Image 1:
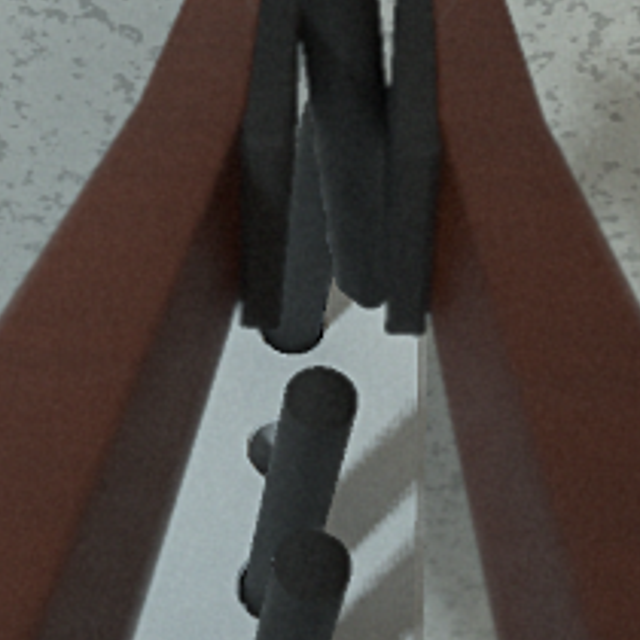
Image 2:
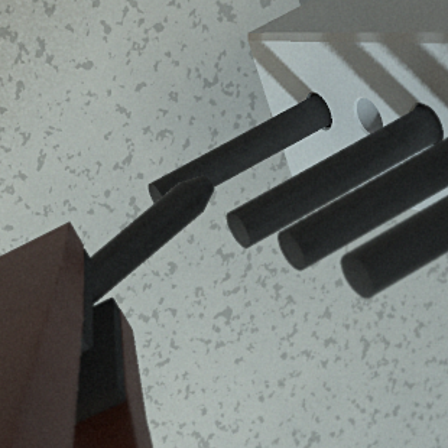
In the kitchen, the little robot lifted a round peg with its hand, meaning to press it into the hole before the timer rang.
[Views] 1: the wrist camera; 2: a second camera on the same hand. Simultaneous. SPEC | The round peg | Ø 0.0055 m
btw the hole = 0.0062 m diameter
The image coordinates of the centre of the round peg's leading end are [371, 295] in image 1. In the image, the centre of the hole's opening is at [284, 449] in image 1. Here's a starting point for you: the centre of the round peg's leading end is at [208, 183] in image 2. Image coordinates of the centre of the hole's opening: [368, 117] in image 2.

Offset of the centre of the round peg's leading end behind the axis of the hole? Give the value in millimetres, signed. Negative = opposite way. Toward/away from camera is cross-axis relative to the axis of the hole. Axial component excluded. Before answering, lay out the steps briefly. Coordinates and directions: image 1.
Image 1: tip at [371, 295], hole at [284, 449]
Image 2: tip at [208, 183], hole at [368, 117]
Let g be the gap along the axis, d the offset away from image 1's camera, and s the offset to the right in image 1
s ≈ 4.0 mm
In image 1 it looks 13.1 mm out along the axis: 0.5 g + 0.87 d - 0.02 s = 13.1
In image 2 it looks 23.2 mm out along the axis: 0.86 g + 0.43 d - 0.25 s = 23.2
Solving: g = 28.9 mm, d = -1.4 mm
=> -1.4
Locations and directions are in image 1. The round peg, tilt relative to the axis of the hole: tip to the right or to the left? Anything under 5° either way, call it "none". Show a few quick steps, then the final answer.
Tip at [371, 295]
30 mm back along its center line: [342, 41]
If it were straight, that would be at [436, 46]
The difference has a component of 92.3 px to the left
At about 15.03 px/mm, that's 92.3 / 15.03 = 6.1 mm
Its tail end leans asin(6.1 / 30) = 12° that way, so its tip points to the right
=> Right
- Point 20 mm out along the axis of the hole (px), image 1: [311, 329]
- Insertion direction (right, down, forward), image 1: [-0.15, 0.61, 0.78]
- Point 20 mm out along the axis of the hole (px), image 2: [259, 177]
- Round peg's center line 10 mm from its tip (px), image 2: [155, 227]
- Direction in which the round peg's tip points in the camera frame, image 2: [0.76, -0.64, 0.07]
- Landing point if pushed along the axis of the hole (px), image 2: [369, 95]
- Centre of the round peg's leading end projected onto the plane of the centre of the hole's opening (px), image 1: [324, 471]
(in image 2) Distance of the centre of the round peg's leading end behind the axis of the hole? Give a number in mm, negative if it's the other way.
-3.1
